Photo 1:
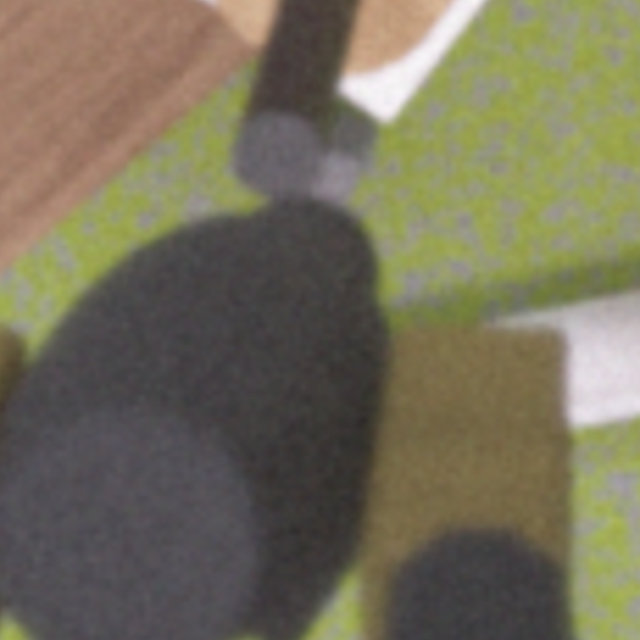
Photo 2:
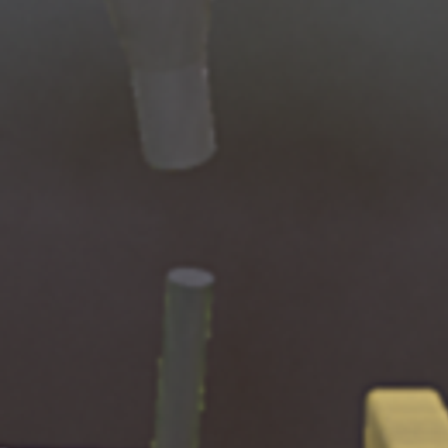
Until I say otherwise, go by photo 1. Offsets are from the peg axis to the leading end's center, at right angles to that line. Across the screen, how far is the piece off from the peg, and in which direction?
4.0 mm to the right
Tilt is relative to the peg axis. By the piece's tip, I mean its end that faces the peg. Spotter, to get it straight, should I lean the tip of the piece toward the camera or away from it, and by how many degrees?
Toward the camera, 18°
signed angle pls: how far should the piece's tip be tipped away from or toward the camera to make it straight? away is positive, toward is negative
-18°
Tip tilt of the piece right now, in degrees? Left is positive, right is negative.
-4°
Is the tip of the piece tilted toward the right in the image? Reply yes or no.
yes
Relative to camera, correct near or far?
Far
